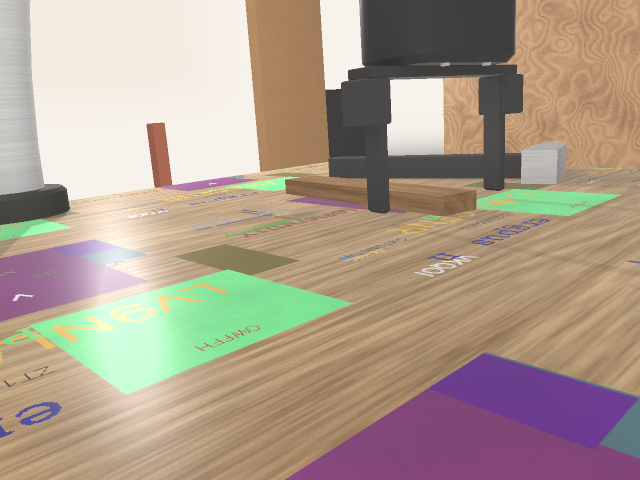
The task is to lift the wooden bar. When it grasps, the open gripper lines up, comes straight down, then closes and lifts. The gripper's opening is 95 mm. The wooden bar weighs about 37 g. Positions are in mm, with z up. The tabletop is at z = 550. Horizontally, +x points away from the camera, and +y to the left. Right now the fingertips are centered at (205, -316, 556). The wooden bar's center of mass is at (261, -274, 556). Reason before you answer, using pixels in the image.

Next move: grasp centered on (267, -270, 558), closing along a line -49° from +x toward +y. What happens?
Open fingertips: (310, 198) and (402, 180)
Their height above the table: 8 mm
Way in: clear.
The fingers overlap it by 4 mm from their tips.
Width at the pads: 30 mm
Once gripped, the pads press on it about 5° from head-on.
Weight: about 37 g
Center of mass: (366, 192), 8 mm horizontally from the middle of where it's gripped
The pads can hold that.
Answer: It's held firmly, and lifts cleanly.
